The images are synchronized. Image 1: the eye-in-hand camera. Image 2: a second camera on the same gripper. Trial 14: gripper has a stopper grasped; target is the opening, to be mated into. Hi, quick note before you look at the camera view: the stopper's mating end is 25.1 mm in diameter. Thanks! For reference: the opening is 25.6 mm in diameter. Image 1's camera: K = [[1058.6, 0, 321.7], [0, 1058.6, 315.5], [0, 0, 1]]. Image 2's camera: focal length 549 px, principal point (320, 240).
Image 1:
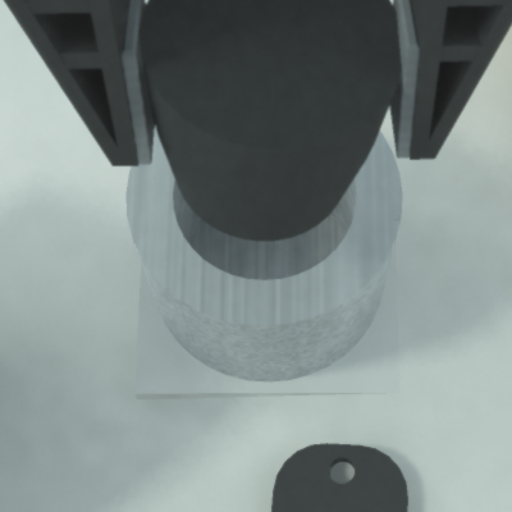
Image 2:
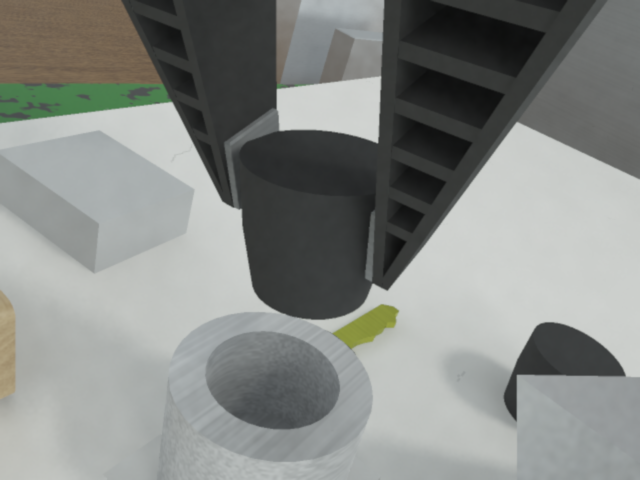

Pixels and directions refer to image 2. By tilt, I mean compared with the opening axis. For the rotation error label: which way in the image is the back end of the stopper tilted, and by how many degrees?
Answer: Left, 6°

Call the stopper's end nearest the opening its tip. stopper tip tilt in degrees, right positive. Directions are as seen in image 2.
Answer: 6

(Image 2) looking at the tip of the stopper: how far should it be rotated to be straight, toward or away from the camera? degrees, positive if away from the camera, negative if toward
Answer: -2°

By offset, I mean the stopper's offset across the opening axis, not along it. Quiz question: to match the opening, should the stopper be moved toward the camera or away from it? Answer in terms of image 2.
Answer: Toward it

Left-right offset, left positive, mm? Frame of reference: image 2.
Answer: -2.5 mm
